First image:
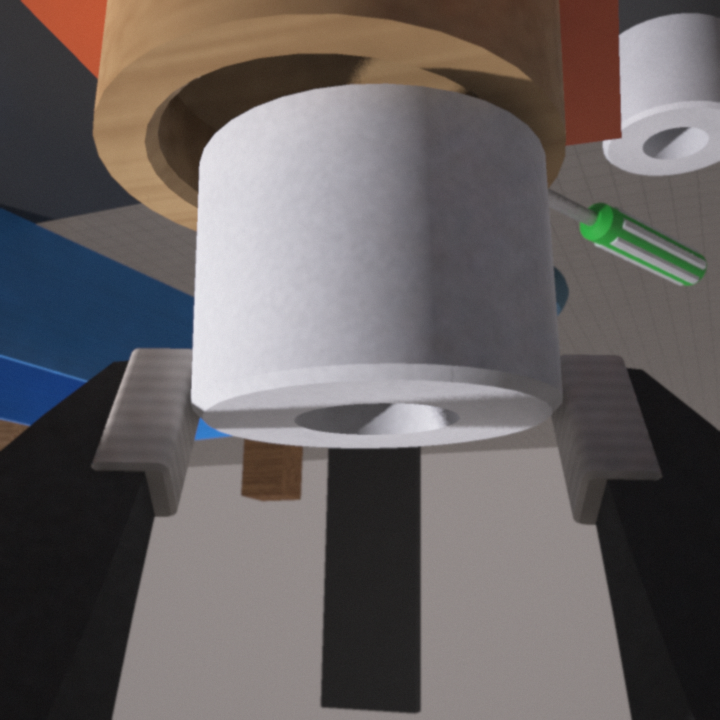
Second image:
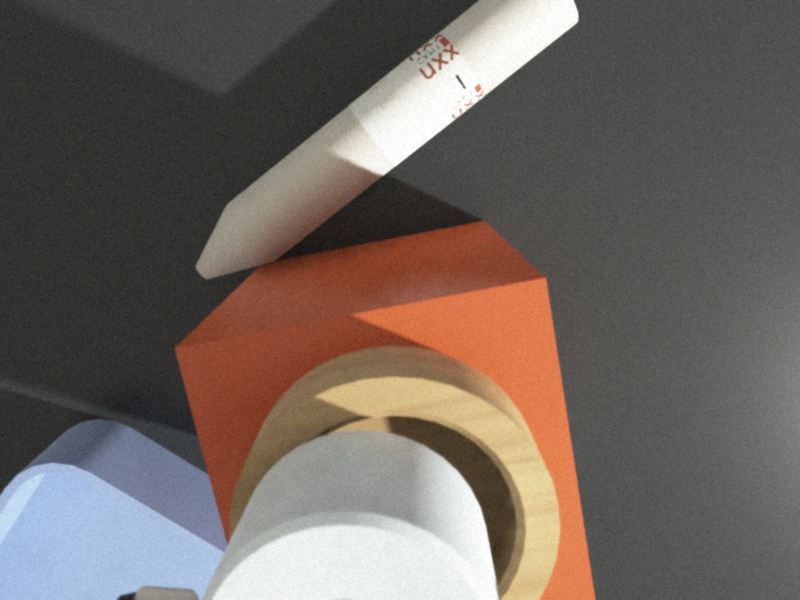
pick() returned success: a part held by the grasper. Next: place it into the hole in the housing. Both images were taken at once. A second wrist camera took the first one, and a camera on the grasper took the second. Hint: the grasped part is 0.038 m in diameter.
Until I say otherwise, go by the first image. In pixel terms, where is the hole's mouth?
[331, 166]

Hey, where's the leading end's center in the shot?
[372, 179]

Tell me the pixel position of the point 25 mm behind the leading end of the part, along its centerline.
[376, 398]

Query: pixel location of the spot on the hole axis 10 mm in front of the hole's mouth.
[328, 247]

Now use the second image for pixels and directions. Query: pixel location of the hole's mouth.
[395, 534]

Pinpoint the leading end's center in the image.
[363, 546]

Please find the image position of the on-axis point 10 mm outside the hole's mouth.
[395, 571]

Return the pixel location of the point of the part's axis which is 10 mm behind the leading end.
[359, 582]

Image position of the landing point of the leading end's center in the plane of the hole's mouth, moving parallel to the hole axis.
[364, 538]

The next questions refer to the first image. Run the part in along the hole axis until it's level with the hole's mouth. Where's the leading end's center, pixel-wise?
[372, 161]

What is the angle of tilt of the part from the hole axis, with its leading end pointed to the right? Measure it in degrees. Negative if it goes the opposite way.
-2

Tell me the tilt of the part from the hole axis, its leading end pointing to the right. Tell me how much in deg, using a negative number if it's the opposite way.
-2

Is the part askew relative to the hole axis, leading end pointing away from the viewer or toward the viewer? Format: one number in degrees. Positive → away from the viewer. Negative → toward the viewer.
-1

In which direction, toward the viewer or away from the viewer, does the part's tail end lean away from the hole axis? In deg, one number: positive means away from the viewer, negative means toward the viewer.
1

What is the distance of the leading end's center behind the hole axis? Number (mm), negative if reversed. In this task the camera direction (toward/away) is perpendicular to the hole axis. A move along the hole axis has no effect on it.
-1

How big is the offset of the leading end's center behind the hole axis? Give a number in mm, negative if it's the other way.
-1

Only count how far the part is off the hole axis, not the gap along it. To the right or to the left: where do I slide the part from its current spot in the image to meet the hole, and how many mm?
To the left, 5 mm

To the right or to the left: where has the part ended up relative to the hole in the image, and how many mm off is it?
To the right, 5 mm

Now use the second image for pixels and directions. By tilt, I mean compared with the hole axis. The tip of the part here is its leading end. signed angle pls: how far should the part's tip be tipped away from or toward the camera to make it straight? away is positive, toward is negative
-2°

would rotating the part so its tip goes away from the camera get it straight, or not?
no
